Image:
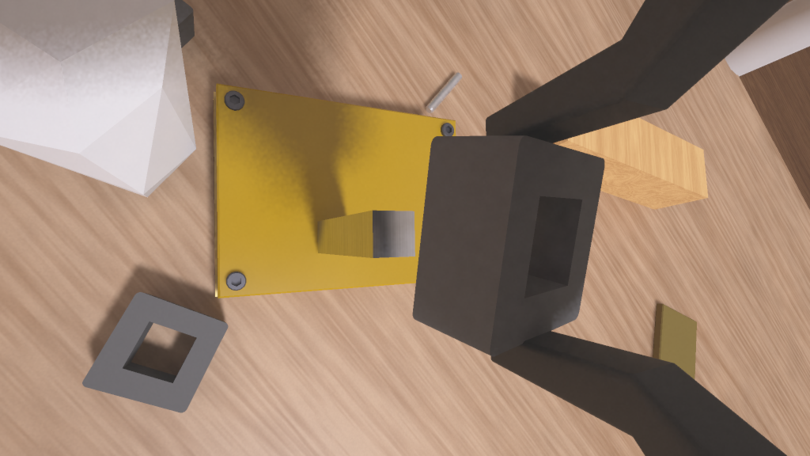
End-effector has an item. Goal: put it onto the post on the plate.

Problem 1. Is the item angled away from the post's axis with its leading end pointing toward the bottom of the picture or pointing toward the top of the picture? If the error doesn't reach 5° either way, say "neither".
up
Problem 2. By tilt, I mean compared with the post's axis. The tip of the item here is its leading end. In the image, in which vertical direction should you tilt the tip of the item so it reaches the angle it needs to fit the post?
Down
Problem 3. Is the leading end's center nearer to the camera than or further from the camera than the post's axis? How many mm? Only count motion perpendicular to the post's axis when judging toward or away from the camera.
0.2 mm further
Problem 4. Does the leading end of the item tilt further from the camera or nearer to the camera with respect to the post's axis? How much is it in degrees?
16.5° nearer
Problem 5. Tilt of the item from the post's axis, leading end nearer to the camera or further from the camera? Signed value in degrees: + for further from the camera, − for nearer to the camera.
-16.5
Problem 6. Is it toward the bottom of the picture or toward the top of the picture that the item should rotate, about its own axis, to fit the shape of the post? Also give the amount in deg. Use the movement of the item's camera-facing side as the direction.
0.0°
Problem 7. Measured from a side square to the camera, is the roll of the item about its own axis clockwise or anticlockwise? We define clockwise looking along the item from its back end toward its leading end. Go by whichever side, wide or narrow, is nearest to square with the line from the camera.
anticlockwise
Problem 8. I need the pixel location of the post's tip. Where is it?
[394, 233]
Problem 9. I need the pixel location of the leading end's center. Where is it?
[476, 229]
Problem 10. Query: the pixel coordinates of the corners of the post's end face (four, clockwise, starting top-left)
[372, 210], [414, 211], [415, 256], [373, 258]
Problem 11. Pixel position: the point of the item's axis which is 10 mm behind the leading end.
[527, 239]
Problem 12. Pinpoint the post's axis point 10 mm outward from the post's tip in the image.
[413, 233]
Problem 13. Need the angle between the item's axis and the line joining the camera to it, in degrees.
55.2
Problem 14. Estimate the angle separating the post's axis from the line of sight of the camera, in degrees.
25.6
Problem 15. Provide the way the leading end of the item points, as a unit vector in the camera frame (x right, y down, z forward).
[-0.69, -0.18, 0.71]
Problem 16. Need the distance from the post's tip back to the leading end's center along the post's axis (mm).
33.2
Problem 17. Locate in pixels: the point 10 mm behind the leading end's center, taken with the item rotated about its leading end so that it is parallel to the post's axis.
[516, 227]
